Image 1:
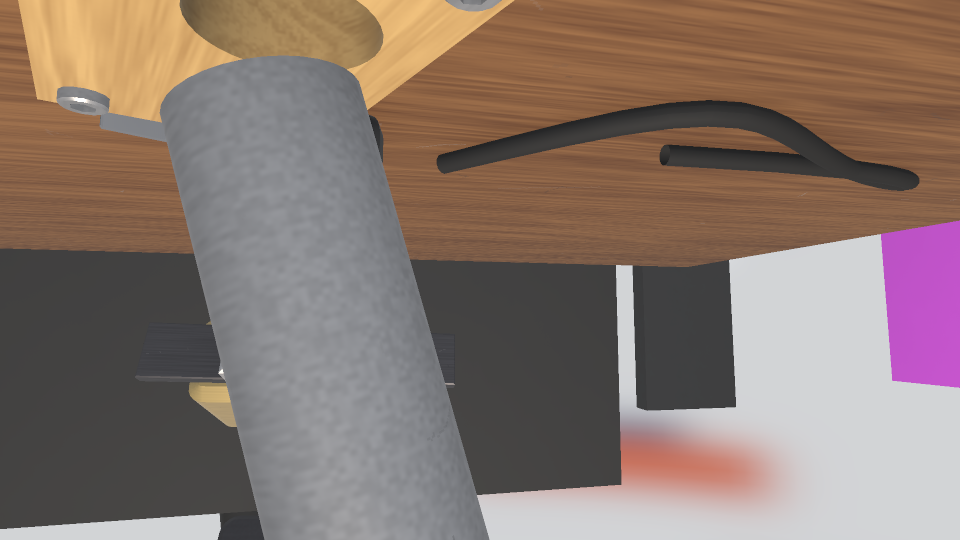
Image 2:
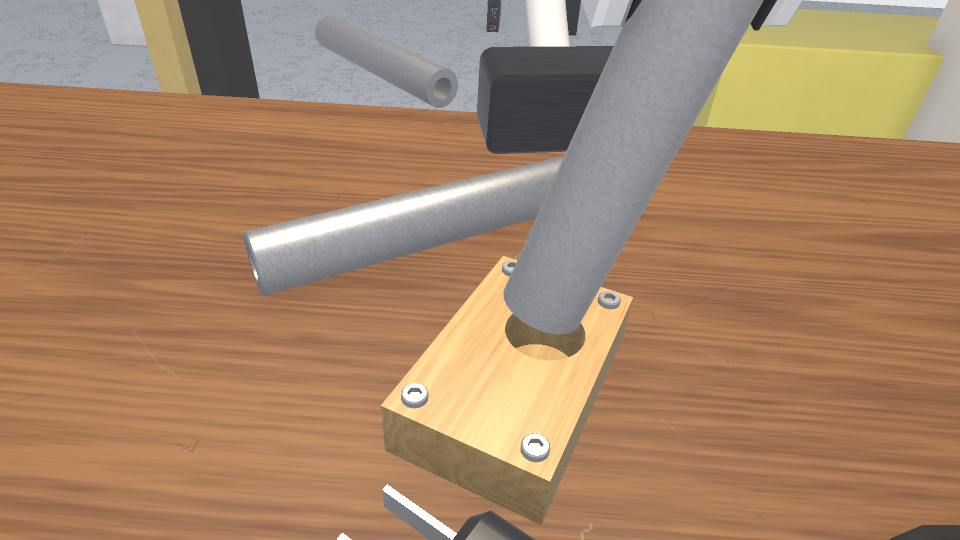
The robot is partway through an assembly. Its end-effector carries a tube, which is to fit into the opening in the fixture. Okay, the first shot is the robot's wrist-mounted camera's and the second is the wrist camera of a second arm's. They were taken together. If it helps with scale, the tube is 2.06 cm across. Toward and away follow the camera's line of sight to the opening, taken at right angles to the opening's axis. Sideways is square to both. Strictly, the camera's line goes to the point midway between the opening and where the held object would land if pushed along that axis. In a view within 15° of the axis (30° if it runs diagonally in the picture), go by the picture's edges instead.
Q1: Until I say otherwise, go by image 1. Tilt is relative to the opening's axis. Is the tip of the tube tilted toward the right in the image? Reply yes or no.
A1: no
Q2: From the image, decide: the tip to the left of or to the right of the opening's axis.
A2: left
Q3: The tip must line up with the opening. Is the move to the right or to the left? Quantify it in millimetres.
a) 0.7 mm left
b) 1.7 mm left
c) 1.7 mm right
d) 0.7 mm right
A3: c
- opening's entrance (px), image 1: (287, 29)
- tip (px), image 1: (267, 107)
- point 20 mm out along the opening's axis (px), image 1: (280, 207)
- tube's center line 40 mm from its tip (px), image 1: (364, 472)
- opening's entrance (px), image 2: (545, 331)
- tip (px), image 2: (542, 305)
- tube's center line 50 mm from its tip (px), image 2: (634, 122)
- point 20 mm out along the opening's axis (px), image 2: (554, 270)
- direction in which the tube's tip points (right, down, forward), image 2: [-0.32, 0.78, 0.54]
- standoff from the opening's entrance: 9.0 mm
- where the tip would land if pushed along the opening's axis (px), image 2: (538, 331)
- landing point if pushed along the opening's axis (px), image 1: (270, 29)
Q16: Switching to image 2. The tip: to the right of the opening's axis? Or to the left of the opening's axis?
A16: left
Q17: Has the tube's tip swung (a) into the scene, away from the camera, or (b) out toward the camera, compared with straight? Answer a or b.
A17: b
